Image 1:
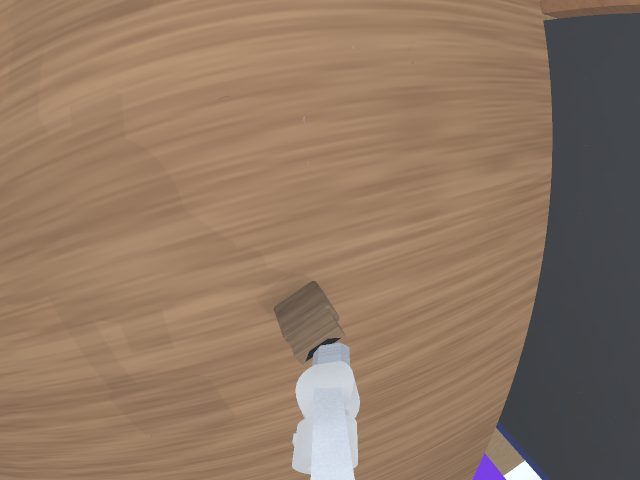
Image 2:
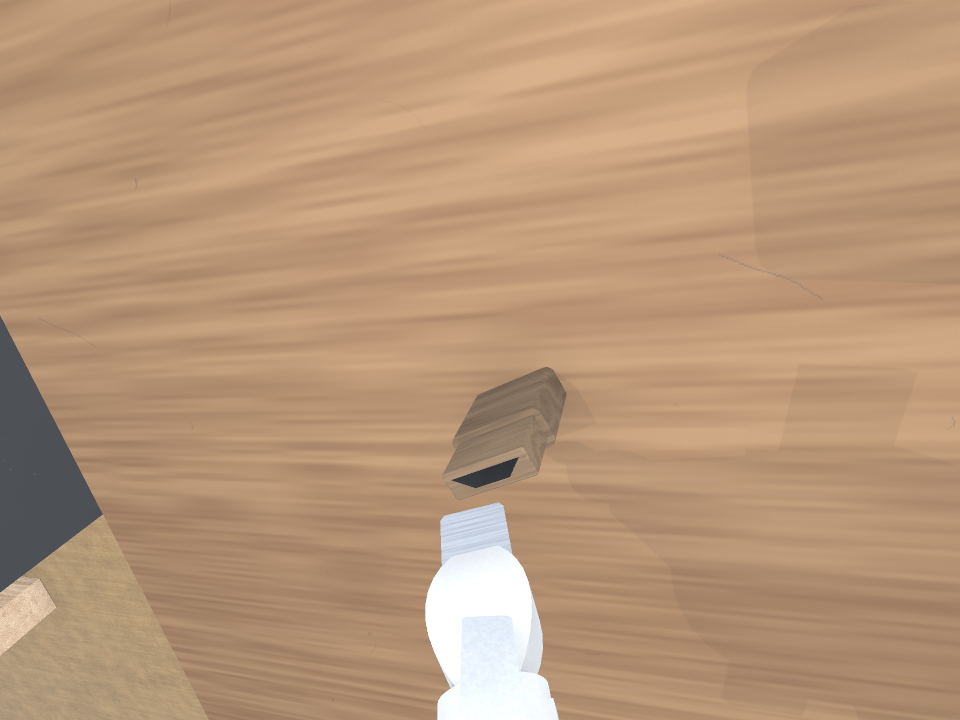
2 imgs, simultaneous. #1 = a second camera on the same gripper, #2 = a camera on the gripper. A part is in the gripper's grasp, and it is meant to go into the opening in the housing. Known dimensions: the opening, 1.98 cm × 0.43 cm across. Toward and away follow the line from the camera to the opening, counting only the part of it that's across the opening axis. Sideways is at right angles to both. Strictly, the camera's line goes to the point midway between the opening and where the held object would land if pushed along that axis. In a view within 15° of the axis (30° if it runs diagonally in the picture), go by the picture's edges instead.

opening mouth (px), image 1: (321, 347)
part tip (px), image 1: (330, 346)
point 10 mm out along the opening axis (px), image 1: (328, 361)
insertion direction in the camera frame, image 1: [-0.29, -0.35, 0.89]
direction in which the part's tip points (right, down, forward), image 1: [0.05, -0.32, 0.95]
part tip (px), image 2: (472, 512)
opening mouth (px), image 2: (488, 475)
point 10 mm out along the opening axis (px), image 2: (477, 502)
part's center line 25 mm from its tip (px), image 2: (482, 603)
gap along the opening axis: 7.0 mm
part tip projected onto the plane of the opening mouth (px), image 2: (480, 493)
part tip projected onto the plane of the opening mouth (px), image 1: (325, 336)
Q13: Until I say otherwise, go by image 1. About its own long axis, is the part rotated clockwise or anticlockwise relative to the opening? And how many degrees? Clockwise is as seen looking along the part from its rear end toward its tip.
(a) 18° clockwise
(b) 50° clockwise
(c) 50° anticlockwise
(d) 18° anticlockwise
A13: a
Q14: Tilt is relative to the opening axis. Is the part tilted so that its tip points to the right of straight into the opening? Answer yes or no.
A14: yes
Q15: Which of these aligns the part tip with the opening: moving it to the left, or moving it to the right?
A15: left
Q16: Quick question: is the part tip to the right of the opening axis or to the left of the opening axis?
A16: right
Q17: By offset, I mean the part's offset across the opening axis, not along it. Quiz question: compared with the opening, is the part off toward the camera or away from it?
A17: Toward it
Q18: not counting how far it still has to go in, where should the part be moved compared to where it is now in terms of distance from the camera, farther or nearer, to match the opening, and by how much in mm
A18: farther, 4.8 mm
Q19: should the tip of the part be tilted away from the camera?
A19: no
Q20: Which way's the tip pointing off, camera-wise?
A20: Away from the camera.
